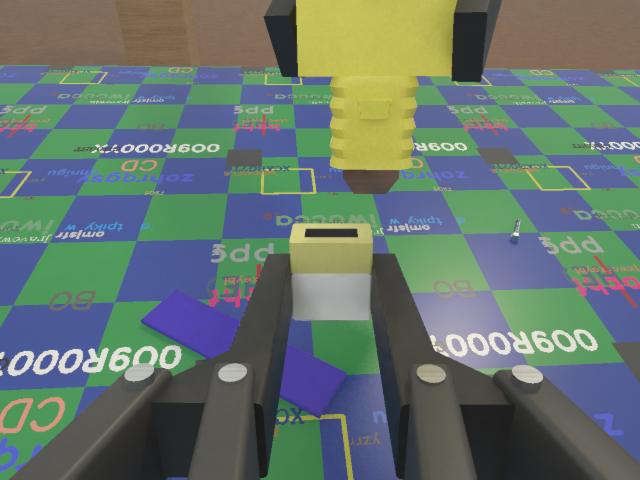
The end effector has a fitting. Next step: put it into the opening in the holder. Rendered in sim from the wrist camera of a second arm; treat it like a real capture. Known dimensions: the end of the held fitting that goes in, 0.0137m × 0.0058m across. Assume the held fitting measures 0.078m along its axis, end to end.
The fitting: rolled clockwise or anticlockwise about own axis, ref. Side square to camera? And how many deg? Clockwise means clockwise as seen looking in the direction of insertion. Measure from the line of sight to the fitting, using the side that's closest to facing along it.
Anticlockwise, 3°

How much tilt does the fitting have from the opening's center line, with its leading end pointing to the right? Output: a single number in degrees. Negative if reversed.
0

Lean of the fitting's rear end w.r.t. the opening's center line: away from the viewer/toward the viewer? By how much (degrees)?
0°

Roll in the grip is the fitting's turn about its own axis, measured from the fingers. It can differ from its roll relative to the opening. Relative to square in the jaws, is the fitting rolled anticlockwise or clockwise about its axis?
Anticlockwise
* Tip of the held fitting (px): [369, 191]
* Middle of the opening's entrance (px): [331, 232]
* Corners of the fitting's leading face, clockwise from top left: [353, 189], [385, 189], [385, 194], [353, 193]
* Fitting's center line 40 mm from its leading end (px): [375, 18]
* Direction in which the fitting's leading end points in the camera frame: [0.01, 0.91, 0.41]
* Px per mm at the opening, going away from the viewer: 1.5
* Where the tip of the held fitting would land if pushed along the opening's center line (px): [368, 233]
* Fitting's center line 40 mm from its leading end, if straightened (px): [375, 18]
